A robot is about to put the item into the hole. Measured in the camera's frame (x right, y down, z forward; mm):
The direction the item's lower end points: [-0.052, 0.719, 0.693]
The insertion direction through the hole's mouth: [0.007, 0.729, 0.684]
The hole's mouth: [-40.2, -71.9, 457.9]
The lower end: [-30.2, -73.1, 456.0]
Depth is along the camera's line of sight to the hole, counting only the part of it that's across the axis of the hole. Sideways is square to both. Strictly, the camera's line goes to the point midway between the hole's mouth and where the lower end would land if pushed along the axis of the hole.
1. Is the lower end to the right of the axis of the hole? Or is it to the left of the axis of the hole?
Right

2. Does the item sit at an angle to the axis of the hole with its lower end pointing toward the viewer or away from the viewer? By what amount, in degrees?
1 degree away

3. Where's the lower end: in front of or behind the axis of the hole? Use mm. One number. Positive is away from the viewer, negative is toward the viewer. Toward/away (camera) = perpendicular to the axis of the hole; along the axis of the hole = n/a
-1.5

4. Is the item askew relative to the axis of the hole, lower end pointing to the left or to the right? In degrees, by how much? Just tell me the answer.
3 degrees left
